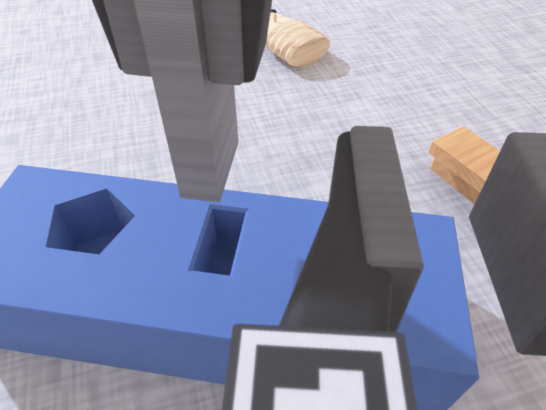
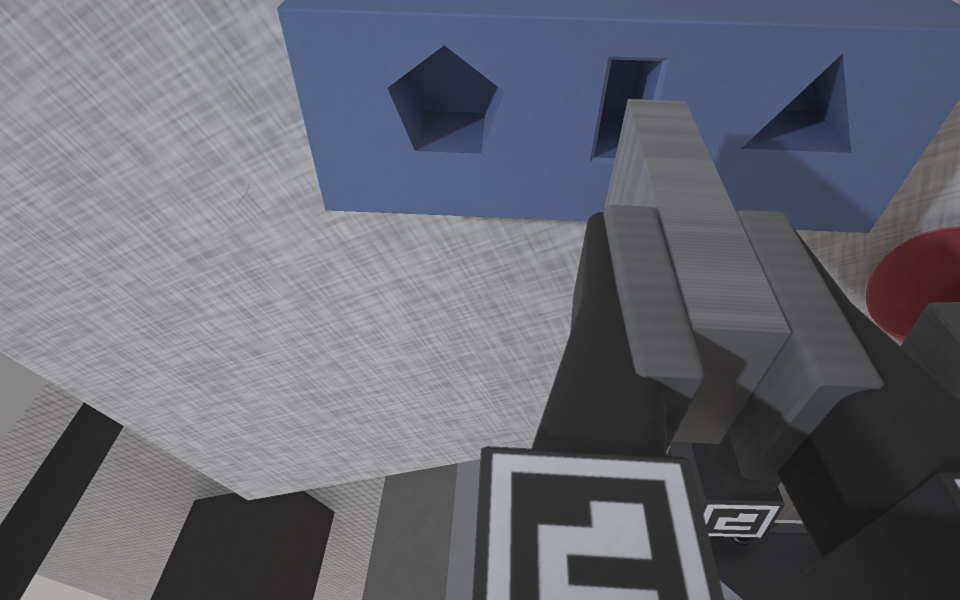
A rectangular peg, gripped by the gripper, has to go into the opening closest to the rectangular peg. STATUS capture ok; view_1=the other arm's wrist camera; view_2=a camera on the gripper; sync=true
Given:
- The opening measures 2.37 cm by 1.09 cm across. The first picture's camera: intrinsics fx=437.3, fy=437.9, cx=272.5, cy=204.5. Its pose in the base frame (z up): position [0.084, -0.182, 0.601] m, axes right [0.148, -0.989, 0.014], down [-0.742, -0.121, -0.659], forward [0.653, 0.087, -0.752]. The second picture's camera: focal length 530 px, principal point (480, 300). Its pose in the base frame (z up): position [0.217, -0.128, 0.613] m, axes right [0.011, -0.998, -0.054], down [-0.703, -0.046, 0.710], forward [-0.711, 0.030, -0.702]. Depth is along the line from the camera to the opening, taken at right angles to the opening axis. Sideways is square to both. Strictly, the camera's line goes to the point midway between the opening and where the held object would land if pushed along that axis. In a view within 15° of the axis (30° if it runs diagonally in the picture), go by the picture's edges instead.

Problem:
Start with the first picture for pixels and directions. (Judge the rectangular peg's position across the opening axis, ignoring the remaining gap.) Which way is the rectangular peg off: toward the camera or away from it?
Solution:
Away from the camera, 3.8 mm.

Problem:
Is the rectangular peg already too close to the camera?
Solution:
No

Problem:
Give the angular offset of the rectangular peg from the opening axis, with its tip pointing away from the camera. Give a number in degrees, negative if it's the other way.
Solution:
-0.3

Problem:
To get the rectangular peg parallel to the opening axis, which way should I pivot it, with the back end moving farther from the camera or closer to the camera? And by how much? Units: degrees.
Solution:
0.3 degrees closer
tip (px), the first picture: (211, 168)
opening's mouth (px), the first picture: (220, 238)
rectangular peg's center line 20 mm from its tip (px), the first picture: (202, 105)
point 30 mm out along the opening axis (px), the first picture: (211, 165)
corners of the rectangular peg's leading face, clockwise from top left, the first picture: (203, 138), (238, 142), (220, 202), (180, 198)
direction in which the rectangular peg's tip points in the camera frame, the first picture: [0.00, 0.66, 0.75]
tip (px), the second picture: (641, 157)
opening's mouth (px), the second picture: (626, 114)
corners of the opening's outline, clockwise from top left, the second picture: (612, 61), (663, 62), (638, 161), (594, 159)
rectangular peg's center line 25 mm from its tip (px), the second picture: (664, 239)
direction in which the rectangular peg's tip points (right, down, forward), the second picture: [0.07, -0.71, 0.70]
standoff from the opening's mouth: 0.0254 m
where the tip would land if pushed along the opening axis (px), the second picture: (623, 99)
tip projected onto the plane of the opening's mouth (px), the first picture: (218, 228)

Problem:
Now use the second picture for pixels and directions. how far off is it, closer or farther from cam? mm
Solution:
closer, 3.8 mm

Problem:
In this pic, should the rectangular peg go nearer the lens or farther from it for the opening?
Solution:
Farther
